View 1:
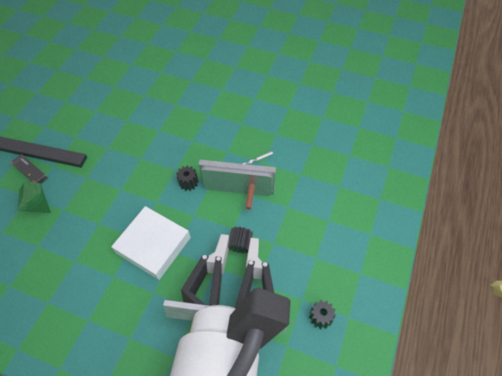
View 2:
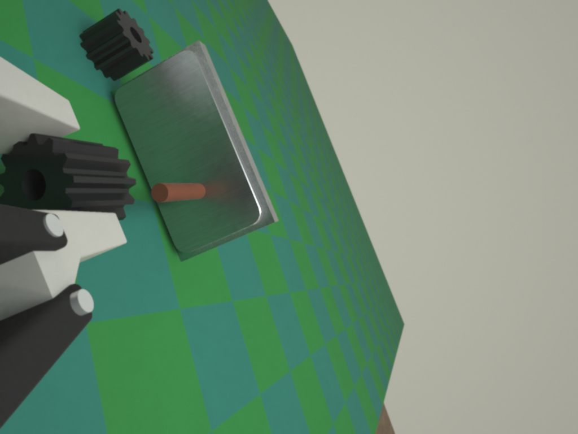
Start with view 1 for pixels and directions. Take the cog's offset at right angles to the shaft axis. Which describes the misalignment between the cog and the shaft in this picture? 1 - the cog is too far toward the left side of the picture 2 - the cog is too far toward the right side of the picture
1
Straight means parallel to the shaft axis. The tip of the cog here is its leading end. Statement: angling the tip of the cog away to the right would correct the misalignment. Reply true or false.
false
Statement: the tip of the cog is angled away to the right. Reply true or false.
true
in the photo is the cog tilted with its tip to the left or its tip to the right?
right
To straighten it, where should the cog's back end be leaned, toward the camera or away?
It should be leaned toward the camera.
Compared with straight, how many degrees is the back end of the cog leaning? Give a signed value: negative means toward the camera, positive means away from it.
+3°
